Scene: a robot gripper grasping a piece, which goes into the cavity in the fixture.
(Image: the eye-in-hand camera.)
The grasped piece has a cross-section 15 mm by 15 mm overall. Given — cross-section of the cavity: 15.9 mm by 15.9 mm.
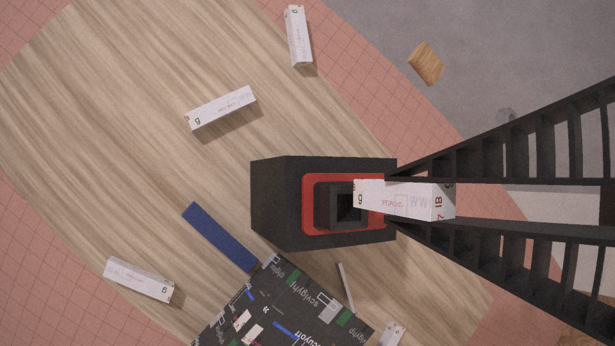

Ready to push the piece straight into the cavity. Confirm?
No. Shift the piece 9.7 mm toward the bottom of the picture and 2.2 mm to the near side. Then push it straight in.
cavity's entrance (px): [350, 207]
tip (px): [364, 192]
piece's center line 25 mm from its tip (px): [392, 195]
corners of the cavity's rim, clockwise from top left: [338, 194], [361, 193], [361, 220], [337, 222]
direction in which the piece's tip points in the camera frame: [-0.39, -0.01, 0.92]
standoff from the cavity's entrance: 9.7 mm
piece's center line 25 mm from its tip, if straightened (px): [392, 195]
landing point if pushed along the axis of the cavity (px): [355, 191]
